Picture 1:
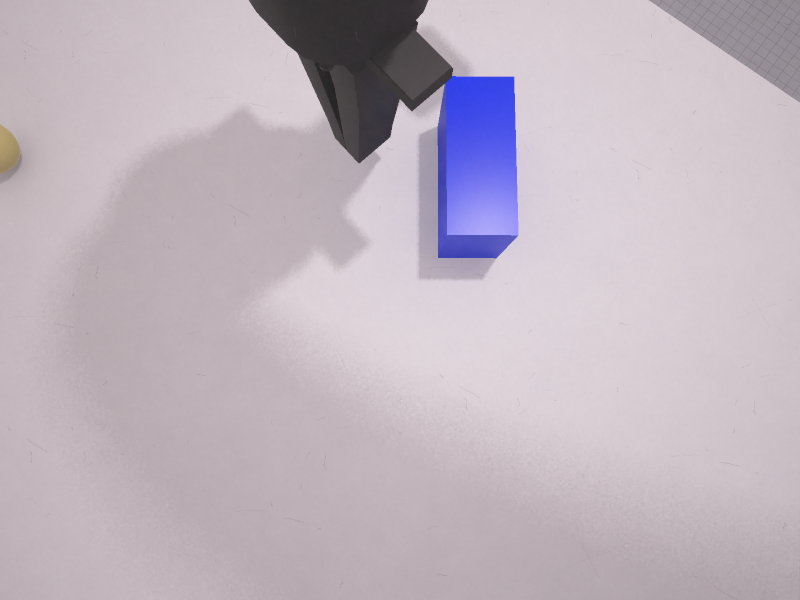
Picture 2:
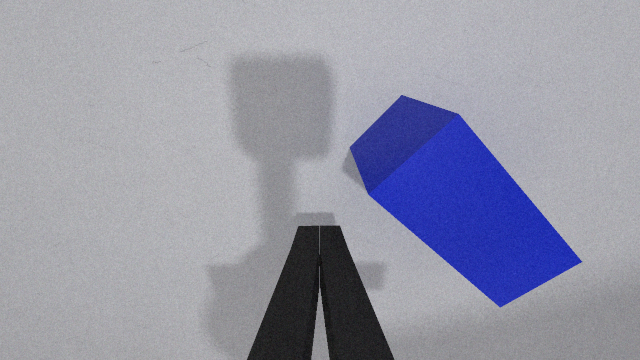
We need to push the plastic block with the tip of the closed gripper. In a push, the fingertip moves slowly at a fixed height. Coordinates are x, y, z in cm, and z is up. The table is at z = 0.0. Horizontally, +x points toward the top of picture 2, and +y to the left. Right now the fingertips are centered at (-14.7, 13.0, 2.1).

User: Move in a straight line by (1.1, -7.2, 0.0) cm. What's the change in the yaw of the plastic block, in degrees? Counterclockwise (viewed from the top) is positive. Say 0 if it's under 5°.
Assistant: 34

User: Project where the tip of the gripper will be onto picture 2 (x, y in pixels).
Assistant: (468, 226)

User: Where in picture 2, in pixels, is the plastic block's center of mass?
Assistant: (448, 196)

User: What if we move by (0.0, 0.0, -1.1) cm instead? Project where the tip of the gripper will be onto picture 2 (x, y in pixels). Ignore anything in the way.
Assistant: (319, 230)

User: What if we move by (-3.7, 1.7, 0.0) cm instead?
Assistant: (290, 296)
